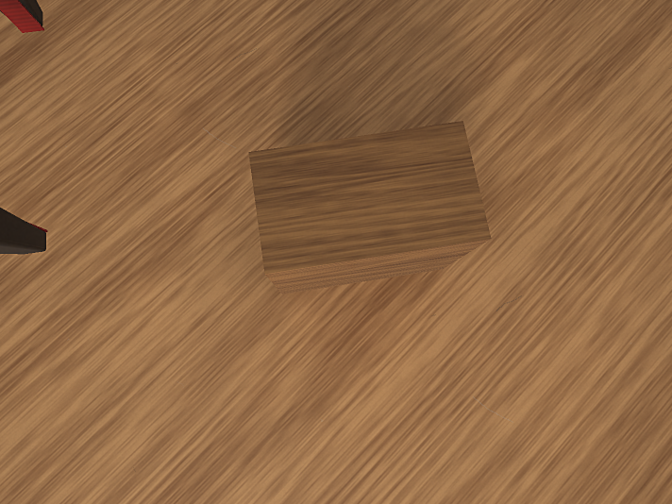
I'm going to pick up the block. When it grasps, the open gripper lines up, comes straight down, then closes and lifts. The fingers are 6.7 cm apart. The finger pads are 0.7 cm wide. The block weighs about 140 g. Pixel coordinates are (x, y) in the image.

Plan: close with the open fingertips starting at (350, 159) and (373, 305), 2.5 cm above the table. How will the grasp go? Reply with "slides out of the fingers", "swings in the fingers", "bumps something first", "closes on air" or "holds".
holds
